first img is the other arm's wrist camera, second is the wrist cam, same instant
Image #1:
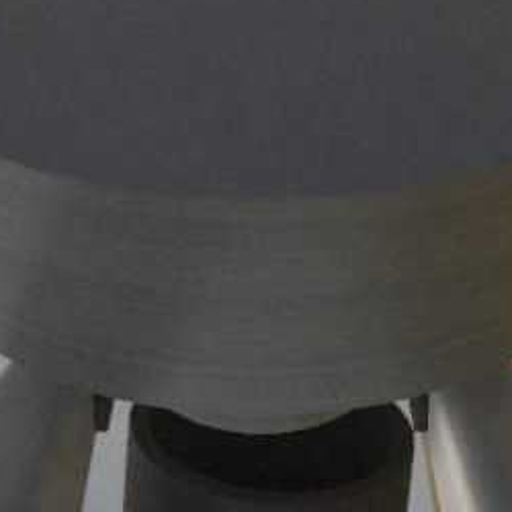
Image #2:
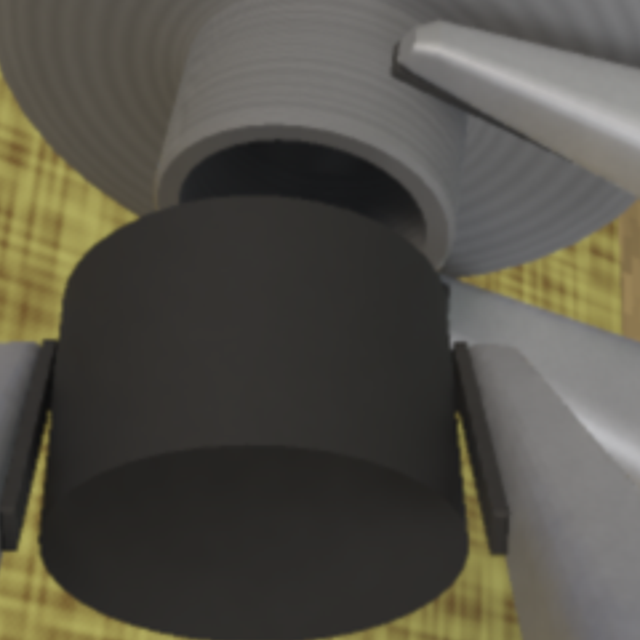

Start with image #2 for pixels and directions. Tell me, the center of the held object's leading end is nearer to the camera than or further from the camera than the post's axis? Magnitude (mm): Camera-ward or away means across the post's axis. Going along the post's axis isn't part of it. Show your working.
Image #2: leading end at (254, 313), post at (301, 221)
Image #1: leading end at (272, 420), post at (261, 356)
Let g be the gap along the axis, d the offset away from image #2's camera, and s the offset to the right in image #2
s ≈ -2.9 mm
In image #2 it looks 9.8 mm out along the axis: 0.8 g + 0.6 d + 0.01 s = 9.8
In image #1 it looks 1.5 mm across the axis (right is positive): 0.92 d - 0.38 s = 1.5
Solving: g = 12.0 mm, d = 0.4 mm
So: Further, 0.4 mm

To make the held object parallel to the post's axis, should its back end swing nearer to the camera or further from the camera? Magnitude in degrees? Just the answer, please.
Further, 1°

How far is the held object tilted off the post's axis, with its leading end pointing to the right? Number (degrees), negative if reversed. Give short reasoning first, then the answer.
Leading end at (254, 313)
20 mm back along its center line: (253, 496)
If it were straight, that would be at (217, 493)
The difference has a component of 36.2 px to the right
At about 10.98 px/mm, that's 36.2 / 10.98 = 3.3 mm
Its back end leans asin(3.3 / 20) = 9° that way, so its leading end points to the left
So: -9
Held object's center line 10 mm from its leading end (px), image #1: (266, 488)
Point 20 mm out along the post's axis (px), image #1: (261, 482)
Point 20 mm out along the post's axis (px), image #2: (269, 386)
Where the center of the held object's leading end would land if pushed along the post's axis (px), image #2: (273, 218)
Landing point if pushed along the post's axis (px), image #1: (272, 344)

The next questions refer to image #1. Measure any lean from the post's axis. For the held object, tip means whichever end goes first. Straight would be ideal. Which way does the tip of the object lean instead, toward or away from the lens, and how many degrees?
Away from the lens, 8°

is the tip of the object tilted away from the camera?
yes
